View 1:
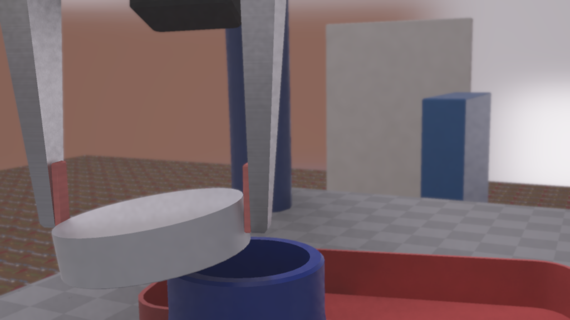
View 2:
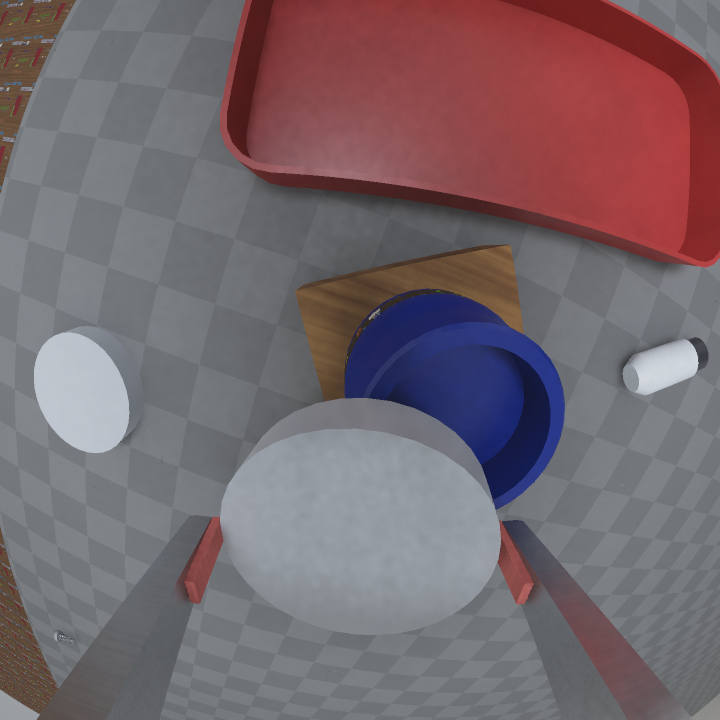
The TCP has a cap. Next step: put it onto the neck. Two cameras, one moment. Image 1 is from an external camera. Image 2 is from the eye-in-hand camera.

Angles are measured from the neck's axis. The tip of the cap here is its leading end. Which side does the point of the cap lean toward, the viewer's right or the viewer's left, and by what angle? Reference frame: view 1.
The viewer's right, 8.0°

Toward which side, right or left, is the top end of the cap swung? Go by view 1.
left

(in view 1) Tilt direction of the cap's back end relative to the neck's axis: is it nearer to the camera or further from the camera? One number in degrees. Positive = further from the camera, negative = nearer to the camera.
1.8

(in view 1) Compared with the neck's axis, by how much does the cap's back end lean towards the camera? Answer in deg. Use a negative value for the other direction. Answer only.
-1.8

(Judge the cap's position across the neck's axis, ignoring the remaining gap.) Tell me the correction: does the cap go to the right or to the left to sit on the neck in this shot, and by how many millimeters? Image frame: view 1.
To the right, 28.8 millimeters

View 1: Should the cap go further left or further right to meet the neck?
right

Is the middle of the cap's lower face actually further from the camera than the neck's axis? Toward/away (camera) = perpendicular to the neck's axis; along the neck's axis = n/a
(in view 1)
No

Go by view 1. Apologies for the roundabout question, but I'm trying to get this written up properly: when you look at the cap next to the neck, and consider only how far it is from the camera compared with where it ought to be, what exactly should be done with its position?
Move it farther from the camera
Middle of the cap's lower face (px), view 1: [158, 254]
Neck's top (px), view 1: [245, 256]
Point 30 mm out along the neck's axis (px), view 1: [243, 171]
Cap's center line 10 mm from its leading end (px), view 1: [152, 224]
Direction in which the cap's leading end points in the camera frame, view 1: [0.16, 0.98, 0.13]
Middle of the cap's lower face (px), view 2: [363, 513]
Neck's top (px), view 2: [468, 435]
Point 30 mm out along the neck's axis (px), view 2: [513, 509]
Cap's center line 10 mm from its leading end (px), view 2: [358, 540]
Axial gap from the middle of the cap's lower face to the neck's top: 5.6 mm
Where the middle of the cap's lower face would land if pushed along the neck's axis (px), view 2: [362, 499]
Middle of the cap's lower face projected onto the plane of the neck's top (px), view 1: [159, 271]

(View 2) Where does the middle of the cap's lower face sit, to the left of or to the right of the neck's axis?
Left

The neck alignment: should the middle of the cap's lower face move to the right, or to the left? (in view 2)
Right
